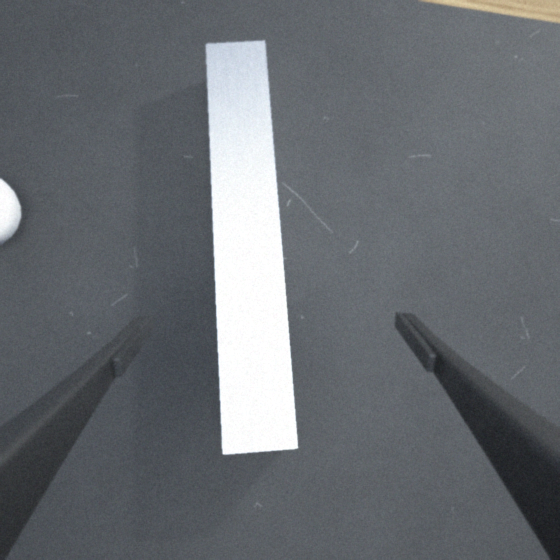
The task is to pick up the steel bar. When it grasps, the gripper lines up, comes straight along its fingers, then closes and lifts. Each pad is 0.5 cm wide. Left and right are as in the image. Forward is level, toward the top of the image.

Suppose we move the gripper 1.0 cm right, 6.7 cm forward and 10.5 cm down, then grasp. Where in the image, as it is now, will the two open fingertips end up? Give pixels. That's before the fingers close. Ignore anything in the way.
[230, 230] and [352, 229]

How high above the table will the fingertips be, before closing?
1.9 cm

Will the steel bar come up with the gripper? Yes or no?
No

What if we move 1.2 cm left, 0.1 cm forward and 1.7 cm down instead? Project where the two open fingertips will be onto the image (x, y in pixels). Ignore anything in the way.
[135, 324] and [345, 321]
